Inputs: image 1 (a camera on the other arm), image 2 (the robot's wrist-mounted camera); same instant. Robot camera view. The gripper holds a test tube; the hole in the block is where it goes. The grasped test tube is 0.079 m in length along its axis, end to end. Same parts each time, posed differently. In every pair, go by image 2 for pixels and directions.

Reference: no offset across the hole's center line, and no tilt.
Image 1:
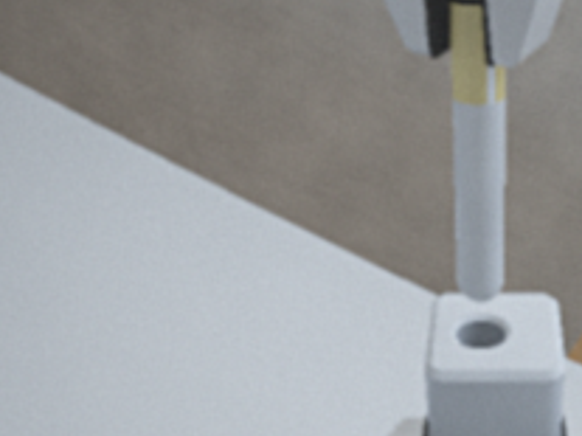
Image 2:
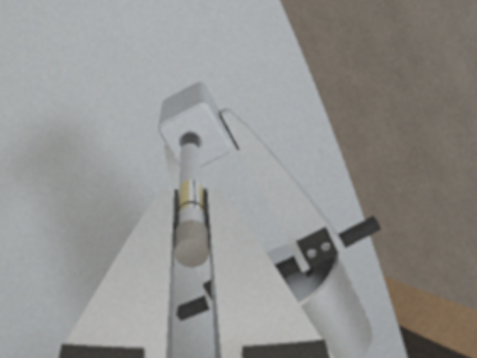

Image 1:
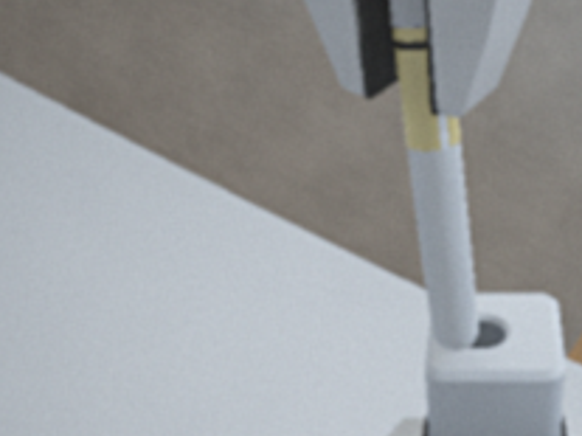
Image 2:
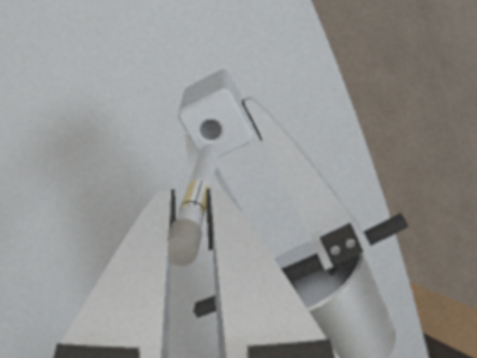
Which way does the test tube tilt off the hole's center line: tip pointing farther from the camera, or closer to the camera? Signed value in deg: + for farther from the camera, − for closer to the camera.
0
